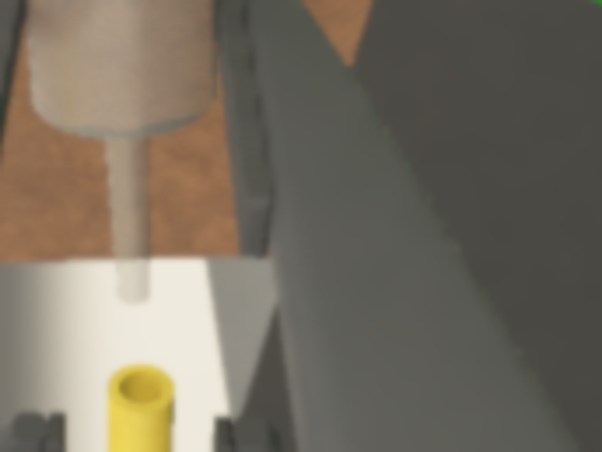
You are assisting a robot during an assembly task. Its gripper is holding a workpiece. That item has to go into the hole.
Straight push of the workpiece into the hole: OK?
No. Tilt the workpiece's tail end 3 degrees to the right and 3 degrees toward the viewer, pivoting on its tip. Move the workpiece 1.0 mm to the right and 1.4 mm toward the viewer. Then push it straight in.
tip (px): (134,294)
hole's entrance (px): (141,387)
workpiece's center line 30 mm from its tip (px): (122,37)
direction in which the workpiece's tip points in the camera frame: [0.04, 0.93, 0.35]
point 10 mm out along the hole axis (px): (143,314)
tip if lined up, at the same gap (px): (143,303)
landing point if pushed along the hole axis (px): (132,378)
